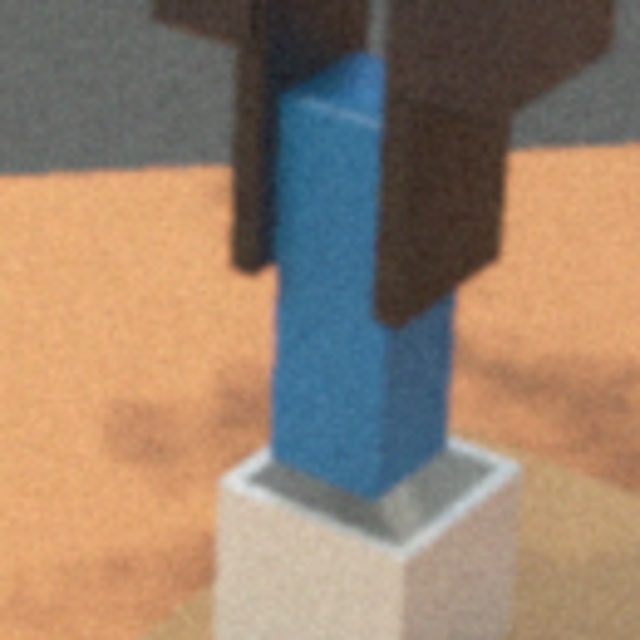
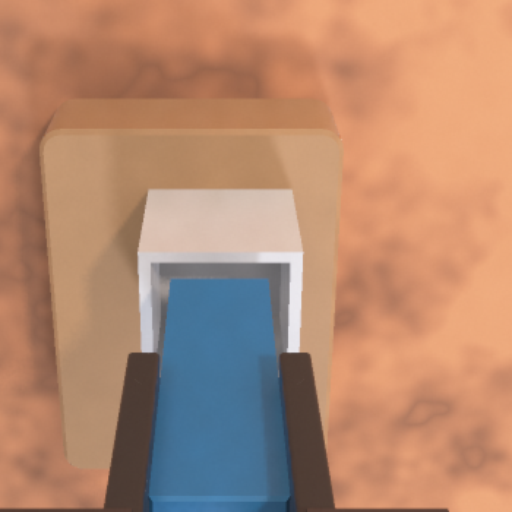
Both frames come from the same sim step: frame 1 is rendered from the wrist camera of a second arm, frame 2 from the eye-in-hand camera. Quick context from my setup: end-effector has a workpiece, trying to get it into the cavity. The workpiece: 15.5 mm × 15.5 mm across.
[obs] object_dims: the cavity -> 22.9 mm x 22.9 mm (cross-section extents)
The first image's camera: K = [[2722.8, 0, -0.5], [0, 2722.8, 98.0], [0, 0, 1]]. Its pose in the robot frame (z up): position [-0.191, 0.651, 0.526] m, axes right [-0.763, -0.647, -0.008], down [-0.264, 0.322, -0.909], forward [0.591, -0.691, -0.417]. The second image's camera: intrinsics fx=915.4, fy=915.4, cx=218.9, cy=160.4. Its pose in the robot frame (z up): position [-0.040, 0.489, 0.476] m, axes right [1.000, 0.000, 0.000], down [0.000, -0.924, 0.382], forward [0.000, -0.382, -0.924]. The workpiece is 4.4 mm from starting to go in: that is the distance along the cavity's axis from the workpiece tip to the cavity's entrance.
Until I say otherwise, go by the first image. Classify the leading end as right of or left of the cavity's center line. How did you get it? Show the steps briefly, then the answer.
Leading end at [358, 455], cavity at [371, 473]
Gap along the axis ≈ 4.4 mm
Pushed straight in, it lands at [356, 486]
Its miss has a component of 14.2 px left
Scale that way ≈ 8.23 px/mm
Offset = 14.2 / 8.23 = 1.7 mm
So: left
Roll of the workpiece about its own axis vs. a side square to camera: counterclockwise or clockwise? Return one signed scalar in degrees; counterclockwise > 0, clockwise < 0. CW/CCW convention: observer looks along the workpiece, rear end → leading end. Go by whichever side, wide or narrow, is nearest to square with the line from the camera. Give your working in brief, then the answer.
Across its leading end, its midline runs from [308, 435] to [409, 476]
Square to the camera, that would run from [297, 451] to [418, 459]
So it's rolled about 32° clockwise
So: -32
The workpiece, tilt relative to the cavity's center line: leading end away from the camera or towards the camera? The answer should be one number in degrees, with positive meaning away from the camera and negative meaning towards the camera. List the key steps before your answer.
If it were straight, the workpiece would be seen about 58° from end-on
It's seen about 58° from end-on
Its rear end leans 58 - 58 = 0°
So: 0
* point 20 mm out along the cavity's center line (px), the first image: [379, 332]
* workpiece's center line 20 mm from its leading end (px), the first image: [365, 311]
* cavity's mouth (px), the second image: [220, 323]
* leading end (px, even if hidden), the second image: [219, 319]
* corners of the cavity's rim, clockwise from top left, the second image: [150, 262], [290, 262], [286, 379], [154, 379]
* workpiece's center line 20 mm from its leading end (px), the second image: [219, 394]
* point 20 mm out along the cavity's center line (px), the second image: [220, 396]
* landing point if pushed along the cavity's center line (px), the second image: [219, 304]
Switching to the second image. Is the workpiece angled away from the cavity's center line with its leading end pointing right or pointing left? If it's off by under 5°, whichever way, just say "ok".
ok
